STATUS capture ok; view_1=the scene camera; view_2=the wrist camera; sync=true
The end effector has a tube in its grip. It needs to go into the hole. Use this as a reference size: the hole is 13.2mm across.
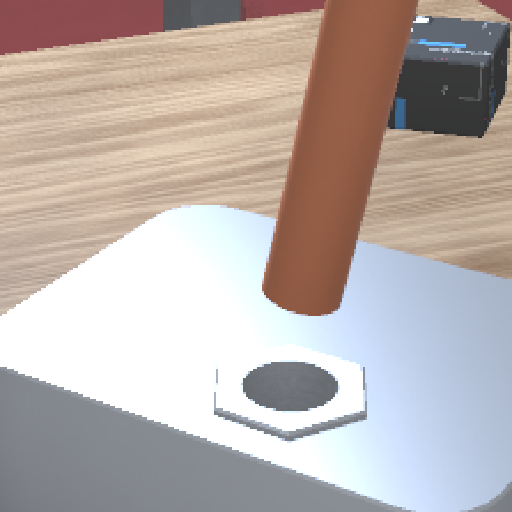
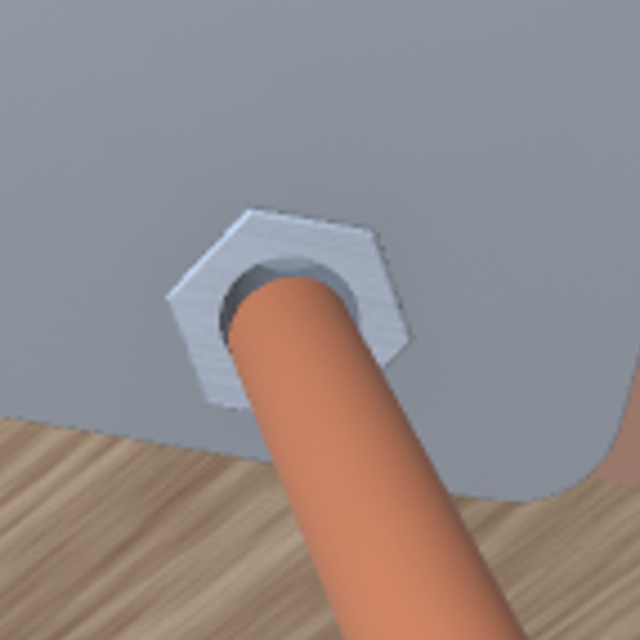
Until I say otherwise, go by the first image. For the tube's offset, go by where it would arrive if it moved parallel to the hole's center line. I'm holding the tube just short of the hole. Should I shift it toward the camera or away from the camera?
I should shift it toward the camera.

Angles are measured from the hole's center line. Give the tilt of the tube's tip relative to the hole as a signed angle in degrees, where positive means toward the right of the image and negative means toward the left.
-11°

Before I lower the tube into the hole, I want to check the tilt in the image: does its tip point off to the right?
No

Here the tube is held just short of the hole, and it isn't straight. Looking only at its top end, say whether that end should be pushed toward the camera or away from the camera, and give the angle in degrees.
Away from the camera, 2°

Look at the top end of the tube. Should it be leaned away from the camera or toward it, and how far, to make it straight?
Away from the camera, 2 degrees

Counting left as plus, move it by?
1.4 mm

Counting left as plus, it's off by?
-1.4 mm
